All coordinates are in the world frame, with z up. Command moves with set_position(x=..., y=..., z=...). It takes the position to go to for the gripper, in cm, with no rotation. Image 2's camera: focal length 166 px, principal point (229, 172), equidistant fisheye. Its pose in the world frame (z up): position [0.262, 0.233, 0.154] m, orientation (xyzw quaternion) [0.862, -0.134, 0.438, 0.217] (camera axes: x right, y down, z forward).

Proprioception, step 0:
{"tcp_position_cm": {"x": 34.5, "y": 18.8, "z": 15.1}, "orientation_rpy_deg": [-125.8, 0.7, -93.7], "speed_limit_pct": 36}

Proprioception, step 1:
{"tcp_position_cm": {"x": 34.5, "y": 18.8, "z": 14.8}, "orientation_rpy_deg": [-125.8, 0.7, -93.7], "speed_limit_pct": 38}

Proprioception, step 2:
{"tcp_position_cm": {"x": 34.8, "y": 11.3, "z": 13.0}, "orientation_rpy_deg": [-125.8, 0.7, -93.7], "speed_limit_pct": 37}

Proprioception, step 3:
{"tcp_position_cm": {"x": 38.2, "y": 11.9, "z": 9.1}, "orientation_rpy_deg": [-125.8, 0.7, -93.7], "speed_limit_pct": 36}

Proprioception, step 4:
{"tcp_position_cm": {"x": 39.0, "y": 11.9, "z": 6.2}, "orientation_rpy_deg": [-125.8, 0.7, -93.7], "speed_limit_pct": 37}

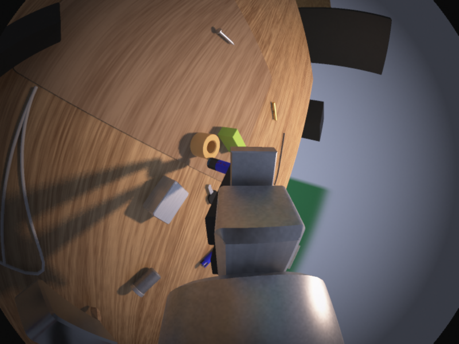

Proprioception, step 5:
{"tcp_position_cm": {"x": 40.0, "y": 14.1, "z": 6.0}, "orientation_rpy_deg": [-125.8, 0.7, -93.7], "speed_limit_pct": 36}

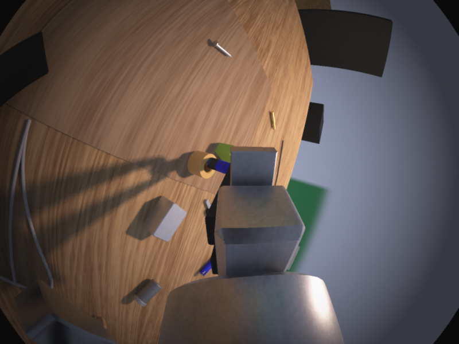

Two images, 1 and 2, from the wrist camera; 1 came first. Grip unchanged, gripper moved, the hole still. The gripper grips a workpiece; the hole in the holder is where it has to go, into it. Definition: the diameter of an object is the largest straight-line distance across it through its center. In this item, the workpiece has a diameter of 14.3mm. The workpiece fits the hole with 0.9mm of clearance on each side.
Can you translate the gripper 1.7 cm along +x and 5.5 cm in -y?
set_position(x=41.7, y=8.6, z=6.0)
